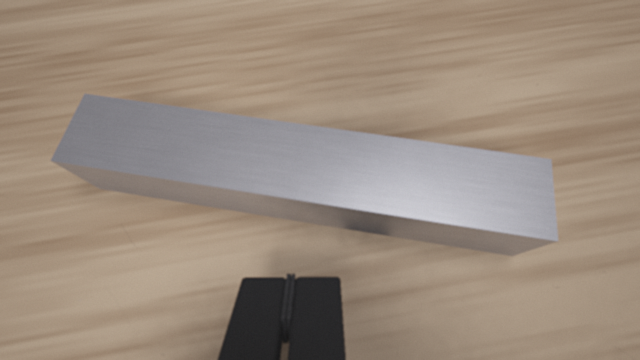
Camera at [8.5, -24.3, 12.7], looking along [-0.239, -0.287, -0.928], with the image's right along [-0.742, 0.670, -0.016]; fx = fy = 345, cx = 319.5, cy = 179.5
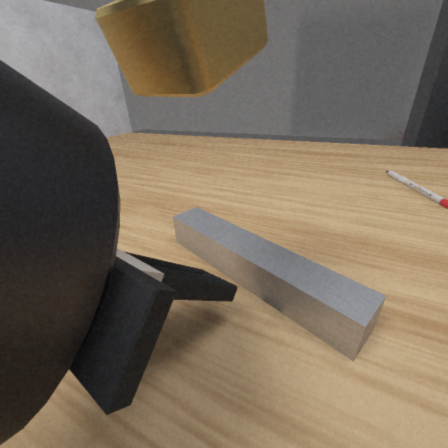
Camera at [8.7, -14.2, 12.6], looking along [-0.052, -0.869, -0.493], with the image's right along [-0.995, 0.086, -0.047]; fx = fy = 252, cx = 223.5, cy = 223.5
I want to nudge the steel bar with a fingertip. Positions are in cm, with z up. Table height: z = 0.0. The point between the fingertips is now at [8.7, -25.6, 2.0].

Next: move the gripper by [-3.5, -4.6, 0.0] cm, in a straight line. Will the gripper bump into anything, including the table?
Yes

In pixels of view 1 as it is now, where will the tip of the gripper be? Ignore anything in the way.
[284, 119]

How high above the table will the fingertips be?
2.0 cm

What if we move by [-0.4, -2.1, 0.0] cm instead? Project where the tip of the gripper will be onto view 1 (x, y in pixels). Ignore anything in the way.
[257, 225]

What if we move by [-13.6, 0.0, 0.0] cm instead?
[556, 42]

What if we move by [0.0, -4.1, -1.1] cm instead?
[219, 200]

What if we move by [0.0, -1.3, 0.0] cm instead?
[264, 253]
